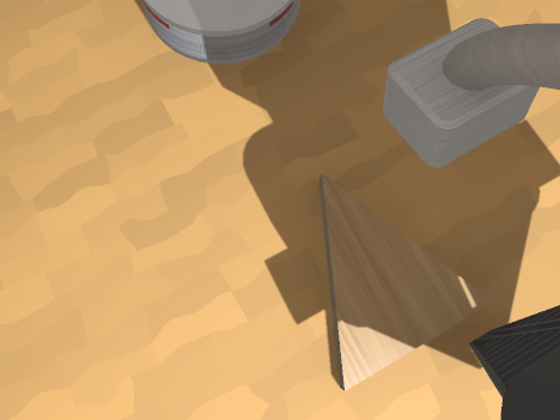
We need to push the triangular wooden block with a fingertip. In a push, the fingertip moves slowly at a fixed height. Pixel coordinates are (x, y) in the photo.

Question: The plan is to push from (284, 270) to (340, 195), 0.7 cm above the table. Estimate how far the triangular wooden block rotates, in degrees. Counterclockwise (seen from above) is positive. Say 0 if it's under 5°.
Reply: -22
